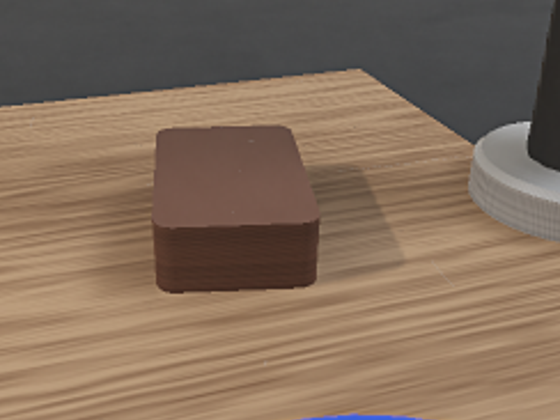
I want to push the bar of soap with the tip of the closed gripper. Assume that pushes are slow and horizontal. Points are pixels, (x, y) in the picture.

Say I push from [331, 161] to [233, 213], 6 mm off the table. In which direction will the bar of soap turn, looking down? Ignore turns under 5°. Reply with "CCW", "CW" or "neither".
CCW
